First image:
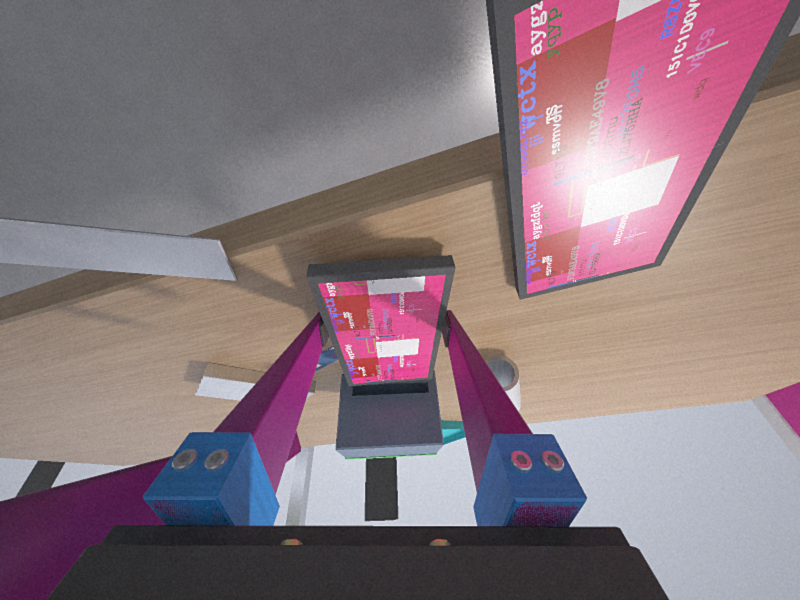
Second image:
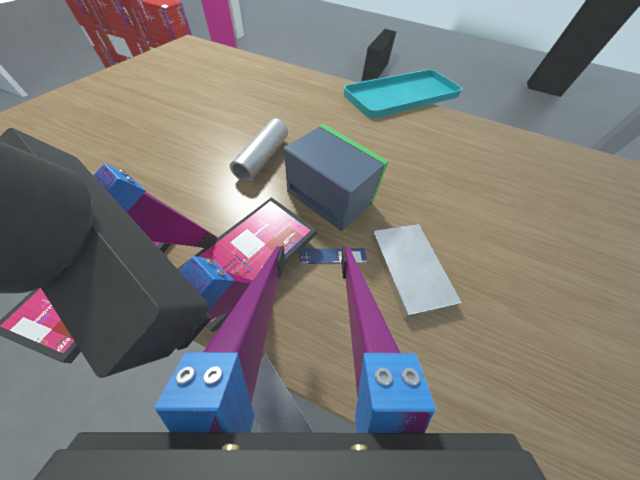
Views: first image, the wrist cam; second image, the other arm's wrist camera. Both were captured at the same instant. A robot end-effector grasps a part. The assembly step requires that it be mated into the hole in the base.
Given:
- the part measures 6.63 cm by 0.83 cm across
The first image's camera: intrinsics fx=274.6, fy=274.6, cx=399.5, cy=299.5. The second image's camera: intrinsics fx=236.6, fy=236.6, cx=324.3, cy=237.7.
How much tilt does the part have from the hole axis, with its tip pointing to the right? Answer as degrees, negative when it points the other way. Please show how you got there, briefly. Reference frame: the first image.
Tip at [390, 377]
50 mm back along its center line: [388, 347]
If it were straight, that would be at [388, 351]
The difference has a component of 0.6 px to the left
At about 1.51 px/mm, that's 0.6 / 1.51 = 0.4 mm
Its tail end leans asin(0.4 / 50) = 0° that way
Answer: 0
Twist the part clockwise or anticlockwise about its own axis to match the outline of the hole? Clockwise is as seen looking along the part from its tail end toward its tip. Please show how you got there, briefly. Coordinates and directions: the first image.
Across its tip, its midline runs from [349, 381] to [430, 374]
Matched to the hole, that would run from [349, 379] to [430, 376]
So it's rolled about 3° anticlockwise
Answer: clockwise
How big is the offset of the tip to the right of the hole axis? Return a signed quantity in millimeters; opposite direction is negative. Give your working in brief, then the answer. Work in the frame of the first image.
Tip at [390, 377], hole at [390, 388]
Gap along the axis ≈ 27.2 mm
Pushed straight in, it lands at [391, 388]
Its miss has a component of 0.5 px to the right
Scale that way ≈ 1.13 px/mm
Offset = 0.5 / 1.13 = 0.4 mm
Answer: +0.4
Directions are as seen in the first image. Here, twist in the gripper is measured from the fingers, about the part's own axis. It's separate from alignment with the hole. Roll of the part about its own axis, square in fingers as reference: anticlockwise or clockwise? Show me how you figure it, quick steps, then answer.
Across its tip, its midline runs from [349, 381] to [430, 374]
Square in the fingers, that would run from [349, 377] to [430, 377]
So it's rolled about 5° anticlockwise
Answer: anticlockwise
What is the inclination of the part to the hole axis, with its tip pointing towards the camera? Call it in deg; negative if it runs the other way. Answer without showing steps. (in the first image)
+3
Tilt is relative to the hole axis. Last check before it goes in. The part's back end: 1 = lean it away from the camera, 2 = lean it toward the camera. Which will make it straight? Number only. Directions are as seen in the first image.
2
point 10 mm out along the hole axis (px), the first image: [390, 385]
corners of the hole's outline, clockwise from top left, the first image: [352, 385], [427, 382], [428, 392], [352, 395]
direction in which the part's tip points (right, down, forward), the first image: [0.00, 0.63, 0.78]
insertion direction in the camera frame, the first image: [-0.01, 0.58, 0.81]
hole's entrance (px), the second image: [311, 201]
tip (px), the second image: [293, 214]
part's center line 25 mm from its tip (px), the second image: [276, 229]
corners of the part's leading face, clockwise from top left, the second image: [271, 197], [316, 229], [316, 233], [272, 201]
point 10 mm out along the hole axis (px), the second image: [305, 206]
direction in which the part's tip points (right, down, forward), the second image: [0.65, -0.64, 0.42]
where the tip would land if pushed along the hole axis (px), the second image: [311, 201]
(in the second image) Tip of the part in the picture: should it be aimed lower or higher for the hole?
lower
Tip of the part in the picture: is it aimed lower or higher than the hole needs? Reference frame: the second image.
higher
